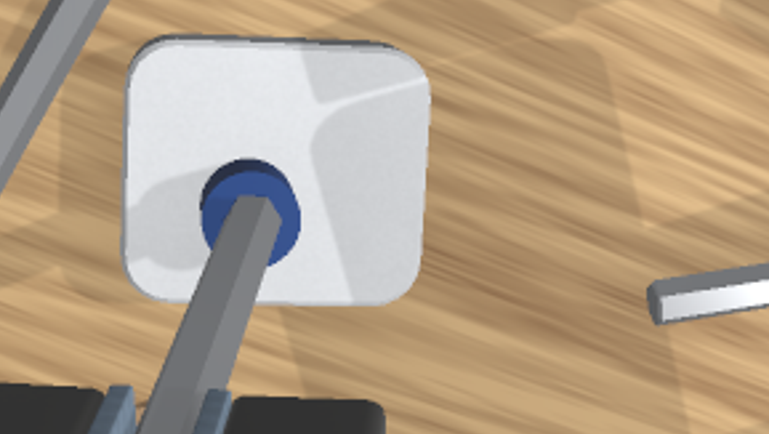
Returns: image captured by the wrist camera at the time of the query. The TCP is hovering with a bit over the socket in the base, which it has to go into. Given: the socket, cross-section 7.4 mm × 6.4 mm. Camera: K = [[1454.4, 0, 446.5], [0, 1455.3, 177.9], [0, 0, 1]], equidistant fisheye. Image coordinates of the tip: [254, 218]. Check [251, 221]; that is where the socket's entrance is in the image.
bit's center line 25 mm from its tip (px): [220, 306]
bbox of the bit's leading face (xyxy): [231, 197, 277, 238]
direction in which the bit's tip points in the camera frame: [0.02, -0.35, 0.94]
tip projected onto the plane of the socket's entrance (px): [252, 213]
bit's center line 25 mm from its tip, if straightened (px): [267, 268]
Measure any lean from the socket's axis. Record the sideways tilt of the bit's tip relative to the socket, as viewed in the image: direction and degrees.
Right, 12°
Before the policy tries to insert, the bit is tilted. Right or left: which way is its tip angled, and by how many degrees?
Right, 12 degrees
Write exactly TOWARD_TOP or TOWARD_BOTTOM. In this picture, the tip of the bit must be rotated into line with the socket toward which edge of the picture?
TOWARD_BOTTOM
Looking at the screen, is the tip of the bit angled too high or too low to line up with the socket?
Too high
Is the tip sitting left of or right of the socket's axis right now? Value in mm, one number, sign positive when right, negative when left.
0
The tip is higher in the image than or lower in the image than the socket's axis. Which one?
higher
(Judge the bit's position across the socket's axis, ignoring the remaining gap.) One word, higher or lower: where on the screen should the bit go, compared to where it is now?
lower
